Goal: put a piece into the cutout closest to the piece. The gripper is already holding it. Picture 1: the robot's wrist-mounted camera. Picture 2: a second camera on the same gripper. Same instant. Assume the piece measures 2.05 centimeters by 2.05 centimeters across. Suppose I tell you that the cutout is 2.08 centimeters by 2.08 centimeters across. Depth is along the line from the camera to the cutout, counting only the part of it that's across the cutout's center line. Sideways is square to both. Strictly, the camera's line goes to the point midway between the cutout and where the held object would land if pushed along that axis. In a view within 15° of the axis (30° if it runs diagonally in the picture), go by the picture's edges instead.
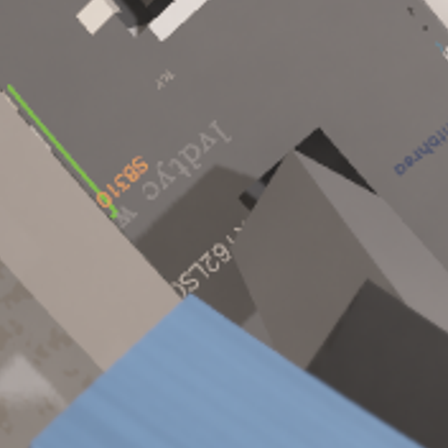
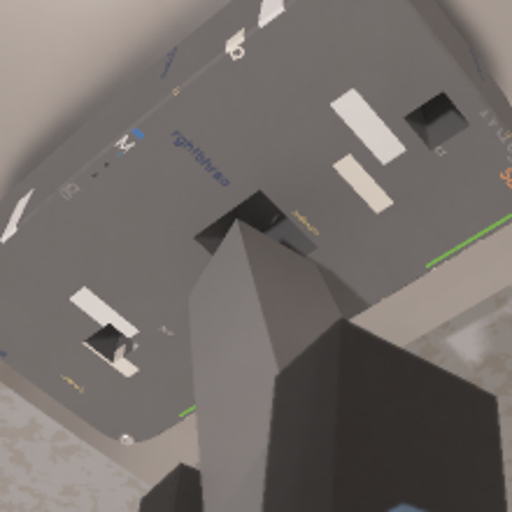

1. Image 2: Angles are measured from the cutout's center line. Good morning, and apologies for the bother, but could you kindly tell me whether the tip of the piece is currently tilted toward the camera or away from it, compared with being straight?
Away
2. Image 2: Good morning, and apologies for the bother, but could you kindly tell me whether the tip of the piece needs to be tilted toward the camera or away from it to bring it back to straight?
Toward
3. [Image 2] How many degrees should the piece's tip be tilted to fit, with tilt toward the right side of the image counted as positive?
7°
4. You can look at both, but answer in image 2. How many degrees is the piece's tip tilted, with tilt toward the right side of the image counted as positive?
-7°
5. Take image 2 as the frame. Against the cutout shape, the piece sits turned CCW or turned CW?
CCW
